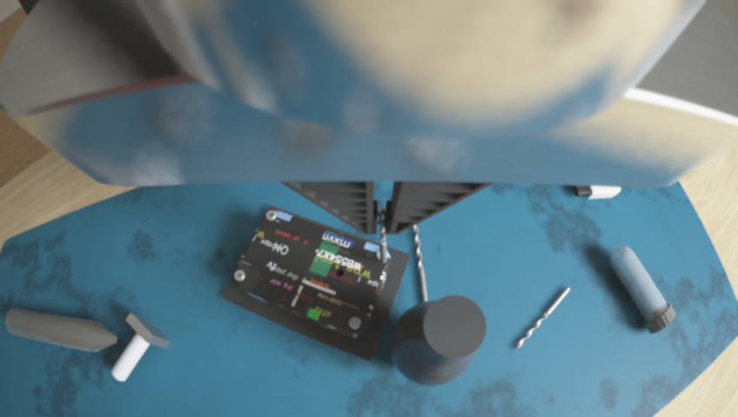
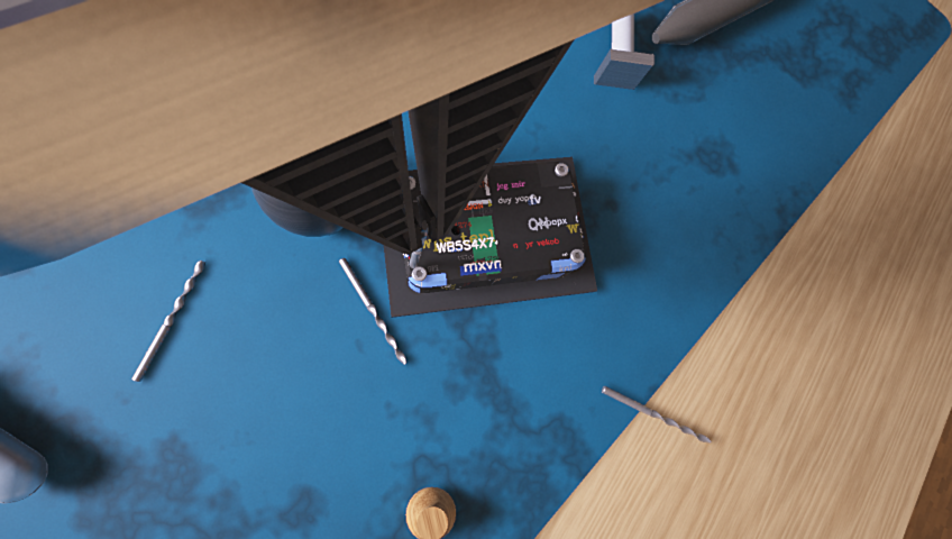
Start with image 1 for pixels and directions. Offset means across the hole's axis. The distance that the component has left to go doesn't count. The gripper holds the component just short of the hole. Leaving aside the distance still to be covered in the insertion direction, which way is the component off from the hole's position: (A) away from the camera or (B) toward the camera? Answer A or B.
A
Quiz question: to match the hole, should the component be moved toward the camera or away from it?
Toward it
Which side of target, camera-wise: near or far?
Far.
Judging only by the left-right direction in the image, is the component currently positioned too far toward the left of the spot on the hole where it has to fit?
No
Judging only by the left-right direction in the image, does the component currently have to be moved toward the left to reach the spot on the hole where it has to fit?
Yes
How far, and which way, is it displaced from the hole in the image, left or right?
24 mm right
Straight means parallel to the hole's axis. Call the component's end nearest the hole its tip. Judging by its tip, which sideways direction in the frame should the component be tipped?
Left
